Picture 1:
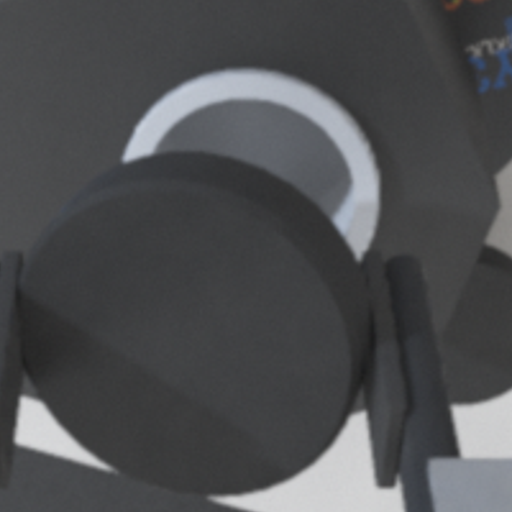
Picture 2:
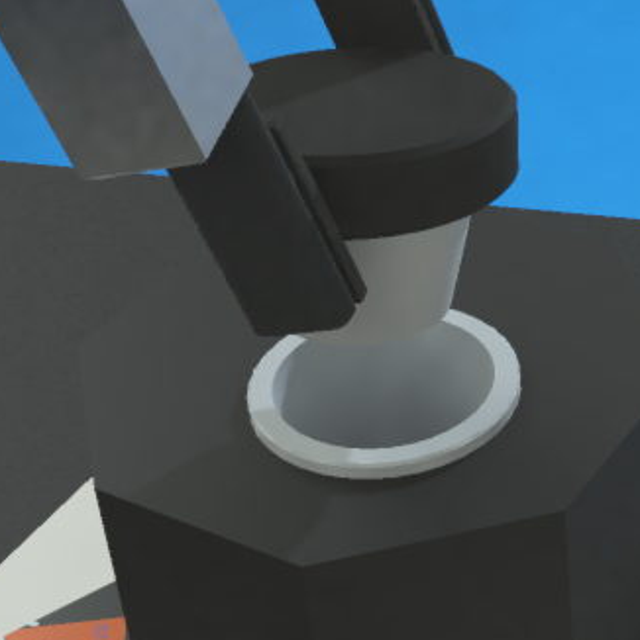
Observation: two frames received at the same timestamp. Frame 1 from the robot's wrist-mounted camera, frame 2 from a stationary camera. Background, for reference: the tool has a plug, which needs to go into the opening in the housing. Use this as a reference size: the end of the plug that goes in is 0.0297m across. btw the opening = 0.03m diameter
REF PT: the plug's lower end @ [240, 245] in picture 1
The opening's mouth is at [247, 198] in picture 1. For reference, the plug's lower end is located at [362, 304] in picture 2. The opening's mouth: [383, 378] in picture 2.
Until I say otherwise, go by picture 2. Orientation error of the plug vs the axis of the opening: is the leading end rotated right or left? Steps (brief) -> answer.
Leading end at [362, 304]
20 mm back along its center line: [353, 162]
If it were straight, that would be at [345, 173]
The difference has a component of 9.4 px right
At about 7.99 px/mm, that's 9.4 / 7.99 = 1.2 mm
Its rear end leans asin(1.2 / 20) = 3° that way, so its leading end points left
=> Left
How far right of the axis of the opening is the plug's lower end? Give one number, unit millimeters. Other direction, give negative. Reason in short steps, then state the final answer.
Leading end at [362, 304], opening at [383, 378]
Gap along the axis ≈ 11.9 mm
Pushed straight in, it lands at [371, 377]
Its miss has a component of 11.5 px left
Scale that way ≈ 7.49 px/mm
Offset = 11.5 / 7.49 = 1.5 mm
=> -1.5
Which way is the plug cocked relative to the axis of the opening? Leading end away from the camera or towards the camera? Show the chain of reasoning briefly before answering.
If it were straight, the plug would be seen about 56° from end-on
It's seen about 64° from end-on
Its rear end leans 64 - 56 = 8° away from the camera, so its leading end points towards the camera
=> Towards
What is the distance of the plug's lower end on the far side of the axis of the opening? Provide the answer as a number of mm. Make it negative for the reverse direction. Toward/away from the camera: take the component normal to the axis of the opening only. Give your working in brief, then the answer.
Picture 2: leading end at [362, 304], opening at [383, 378]
Picture 1: leading end at [240, 245], opening at [247, 198]
Let g be the gap along the axis, d the offset away from picture 2's camera, and s the offset to the right in picture 2
s ≈ -1.5 mm
In picture 2 it looks 9.9 mm out along the axis: 0.81 g + 0.59 d = 9.9
In picture 1 it looks 0.3 mm across the axis (right is positive): -0.86 d - 0.51 s = 0.3
Solving: g = 11.8 mm, d = 0.5 mm
=> 0.5
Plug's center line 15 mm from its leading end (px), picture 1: [210, 296]
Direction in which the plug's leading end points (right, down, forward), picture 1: [0.27, -0.40, 0.88]
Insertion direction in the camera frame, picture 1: [0.12, -0.42, 0.90]
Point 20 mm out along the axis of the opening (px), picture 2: [367, 253]
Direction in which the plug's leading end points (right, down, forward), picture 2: [0.03, 0.91, 0.42]
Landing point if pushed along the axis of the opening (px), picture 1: [247, 209]
